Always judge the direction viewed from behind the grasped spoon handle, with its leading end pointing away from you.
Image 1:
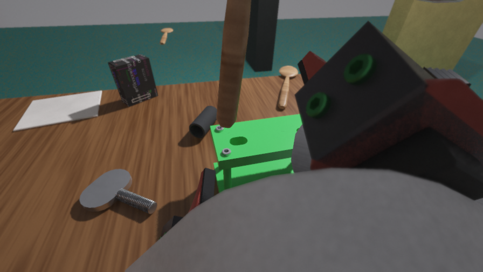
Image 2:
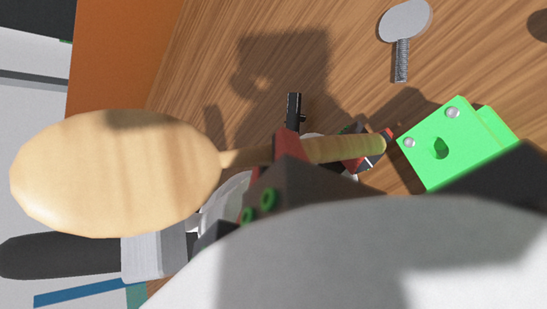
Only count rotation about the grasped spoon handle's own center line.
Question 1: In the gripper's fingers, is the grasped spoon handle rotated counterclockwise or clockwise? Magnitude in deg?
17.6 degrees clockwise
